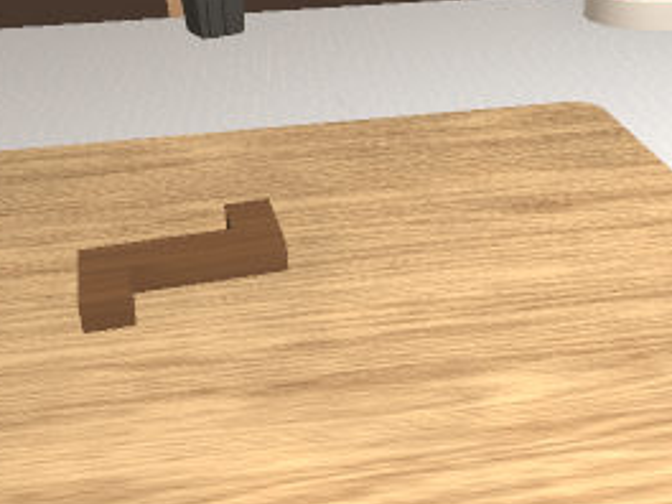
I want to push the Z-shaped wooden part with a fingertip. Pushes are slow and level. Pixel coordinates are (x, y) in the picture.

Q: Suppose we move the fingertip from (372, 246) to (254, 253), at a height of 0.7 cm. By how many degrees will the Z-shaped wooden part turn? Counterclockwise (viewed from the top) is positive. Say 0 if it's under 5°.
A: 0
